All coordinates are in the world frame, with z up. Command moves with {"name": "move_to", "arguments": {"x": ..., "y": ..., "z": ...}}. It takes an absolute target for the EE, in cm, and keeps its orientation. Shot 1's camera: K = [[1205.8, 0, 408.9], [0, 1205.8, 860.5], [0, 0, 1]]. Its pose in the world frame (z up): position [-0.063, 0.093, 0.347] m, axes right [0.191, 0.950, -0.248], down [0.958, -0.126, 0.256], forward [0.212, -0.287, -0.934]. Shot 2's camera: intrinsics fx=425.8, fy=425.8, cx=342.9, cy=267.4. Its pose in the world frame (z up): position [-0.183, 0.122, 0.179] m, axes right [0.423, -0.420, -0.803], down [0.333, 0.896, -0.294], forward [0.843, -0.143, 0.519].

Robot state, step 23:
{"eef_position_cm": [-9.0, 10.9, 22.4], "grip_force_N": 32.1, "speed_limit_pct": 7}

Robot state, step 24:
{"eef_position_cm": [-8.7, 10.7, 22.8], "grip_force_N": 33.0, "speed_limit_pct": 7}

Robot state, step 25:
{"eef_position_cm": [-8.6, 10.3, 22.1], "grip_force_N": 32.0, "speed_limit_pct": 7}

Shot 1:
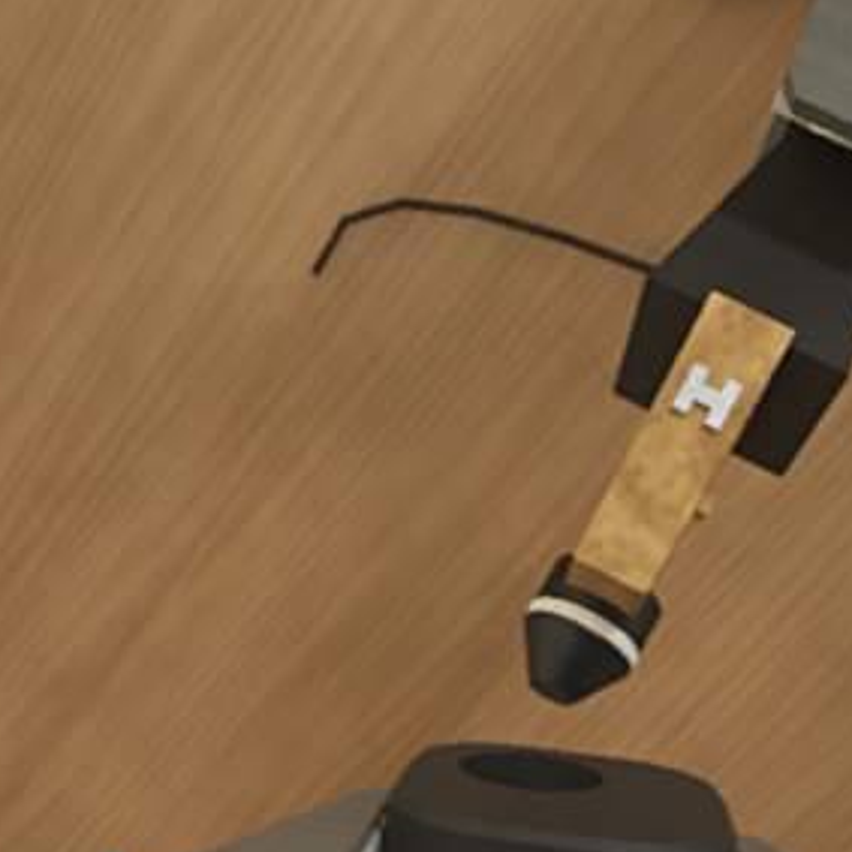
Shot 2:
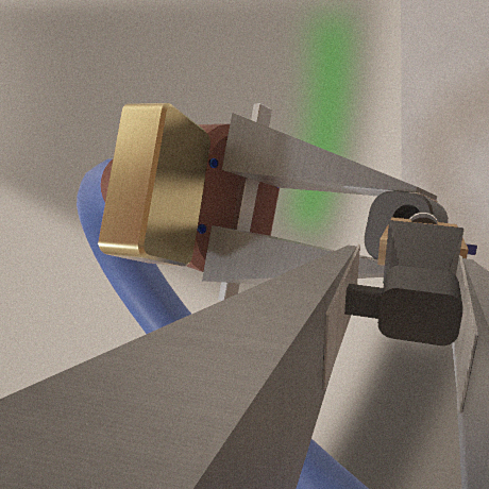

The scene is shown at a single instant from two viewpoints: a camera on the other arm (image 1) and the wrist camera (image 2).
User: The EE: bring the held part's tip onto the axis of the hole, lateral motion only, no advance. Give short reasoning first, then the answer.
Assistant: Now at [-8.6, 10.3, 22.1]
Move by [0.0, 0.0, 0.9]
x: -8.6 + 0.0 = -8.6
y: 10.3 + 0.0 = 10.3
z: 22.1 + 0.9 = 23.0
Final answer: {"name": "move_to", "arguments": {"x": -8.6, "y": 10.3, "z": 23.0}}
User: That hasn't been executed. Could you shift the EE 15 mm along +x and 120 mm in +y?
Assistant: {"name": "move_to", "arguments": {"x": -7.1, "y": 22.3, "z": 22.1}}
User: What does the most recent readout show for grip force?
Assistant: 32.0 N
